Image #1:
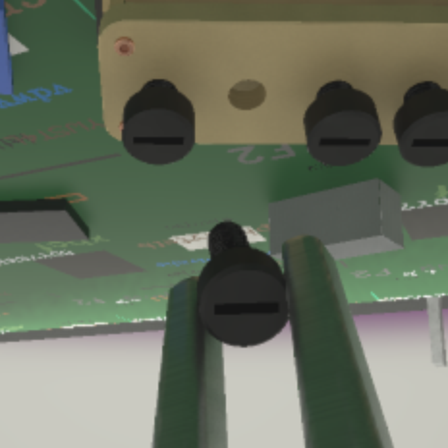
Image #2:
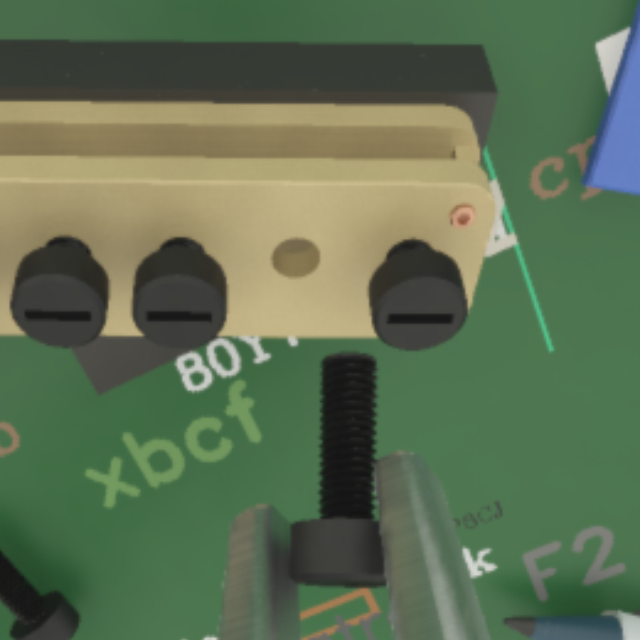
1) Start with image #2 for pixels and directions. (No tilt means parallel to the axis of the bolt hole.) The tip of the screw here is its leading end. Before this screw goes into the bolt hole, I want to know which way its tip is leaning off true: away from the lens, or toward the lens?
Toward the lens
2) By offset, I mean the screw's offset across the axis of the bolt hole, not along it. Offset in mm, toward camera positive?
8 mm
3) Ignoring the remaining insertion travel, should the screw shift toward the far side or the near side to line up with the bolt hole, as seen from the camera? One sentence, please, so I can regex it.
It should shift toward the far side.
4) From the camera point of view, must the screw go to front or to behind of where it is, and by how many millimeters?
To behind, 8 mm
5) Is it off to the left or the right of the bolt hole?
right
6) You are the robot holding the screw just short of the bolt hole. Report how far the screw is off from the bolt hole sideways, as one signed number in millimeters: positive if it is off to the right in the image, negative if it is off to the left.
+7 mm
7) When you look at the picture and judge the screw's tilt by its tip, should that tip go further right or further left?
The tip should go further left.
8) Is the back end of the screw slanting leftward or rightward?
It slants leftward.
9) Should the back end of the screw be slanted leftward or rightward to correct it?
It should be slanted rightward.
